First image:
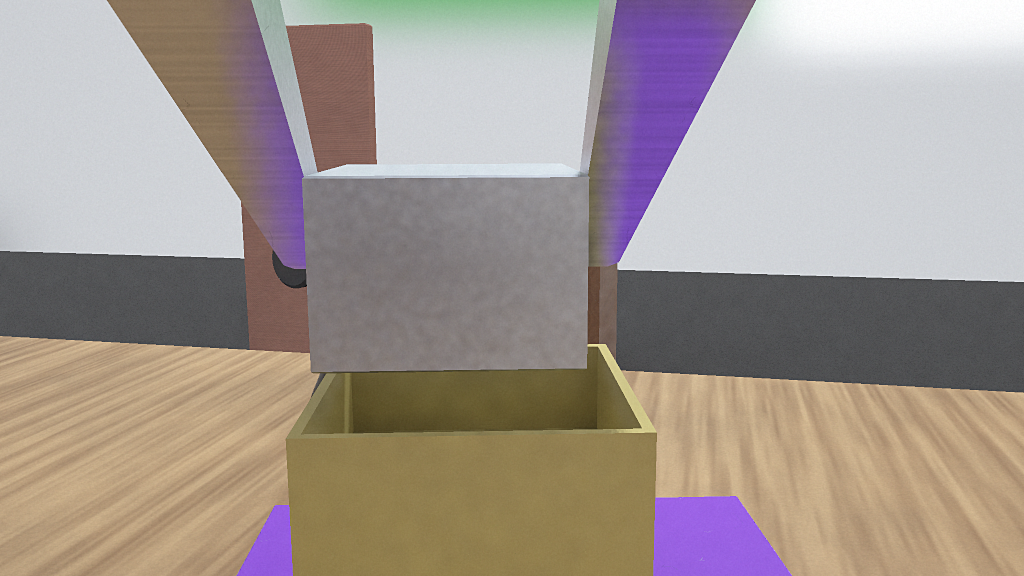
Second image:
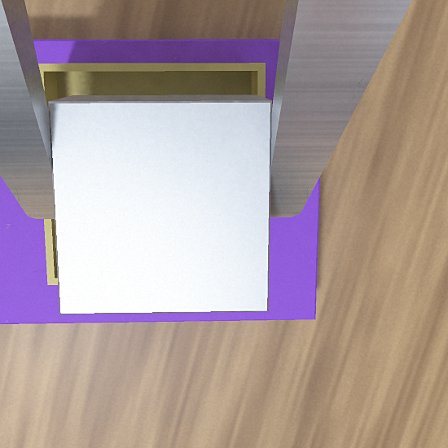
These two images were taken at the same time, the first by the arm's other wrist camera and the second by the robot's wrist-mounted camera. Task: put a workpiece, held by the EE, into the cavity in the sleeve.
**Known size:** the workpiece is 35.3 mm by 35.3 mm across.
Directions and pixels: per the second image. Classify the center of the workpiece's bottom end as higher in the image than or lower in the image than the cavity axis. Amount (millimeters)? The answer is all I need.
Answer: 0.8 mm lower
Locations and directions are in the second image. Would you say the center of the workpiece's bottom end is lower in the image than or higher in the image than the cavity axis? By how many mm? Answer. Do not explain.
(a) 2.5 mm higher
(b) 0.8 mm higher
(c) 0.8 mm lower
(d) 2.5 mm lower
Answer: c
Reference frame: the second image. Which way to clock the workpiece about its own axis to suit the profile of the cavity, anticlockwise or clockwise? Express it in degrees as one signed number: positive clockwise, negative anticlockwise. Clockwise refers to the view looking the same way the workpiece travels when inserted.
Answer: 0
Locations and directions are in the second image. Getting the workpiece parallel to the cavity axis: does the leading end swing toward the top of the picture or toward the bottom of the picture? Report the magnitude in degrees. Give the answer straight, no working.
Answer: 0°
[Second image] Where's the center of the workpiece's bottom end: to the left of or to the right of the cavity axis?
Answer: Right
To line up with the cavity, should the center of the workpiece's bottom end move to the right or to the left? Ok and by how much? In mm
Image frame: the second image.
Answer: 2.9 mm left
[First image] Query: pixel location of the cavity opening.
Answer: (473, 383)
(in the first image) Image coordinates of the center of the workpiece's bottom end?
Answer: (453, 339)
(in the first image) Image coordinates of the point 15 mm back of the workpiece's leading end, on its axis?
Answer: (452, 238)
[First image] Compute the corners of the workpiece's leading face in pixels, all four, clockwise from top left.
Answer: (350, 316), (562, 313), (587, 370), (310, 374)
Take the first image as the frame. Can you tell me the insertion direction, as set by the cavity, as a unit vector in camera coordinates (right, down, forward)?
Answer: [0.00, 0.98, 0.18]
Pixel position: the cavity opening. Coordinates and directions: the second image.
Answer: (153, 177)
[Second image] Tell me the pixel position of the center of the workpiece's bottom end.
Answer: (166, 186)
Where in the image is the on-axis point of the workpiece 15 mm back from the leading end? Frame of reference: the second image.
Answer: (164, 199)
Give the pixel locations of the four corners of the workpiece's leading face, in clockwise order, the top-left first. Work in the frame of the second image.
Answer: (72, 95), (257, 94), (255, 271), (80, 273)
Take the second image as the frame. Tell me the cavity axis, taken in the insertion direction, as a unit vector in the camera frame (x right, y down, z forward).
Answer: [-0.04, -0.23, 0.97]
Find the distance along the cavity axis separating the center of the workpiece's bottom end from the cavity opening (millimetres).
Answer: 6.4
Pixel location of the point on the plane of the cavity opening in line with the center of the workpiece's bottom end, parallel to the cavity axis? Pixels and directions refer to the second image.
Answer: (167, 181)
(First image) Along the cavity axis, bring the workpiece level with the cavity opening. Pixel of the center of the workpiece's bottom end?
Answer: (454, 381)
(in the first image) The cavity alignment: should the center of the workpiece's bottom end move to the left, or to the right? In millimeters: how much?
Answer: 2.9 mm right
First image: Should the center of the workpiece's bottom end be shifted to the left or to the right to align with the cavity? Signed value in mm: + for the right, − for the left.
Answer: 2.9
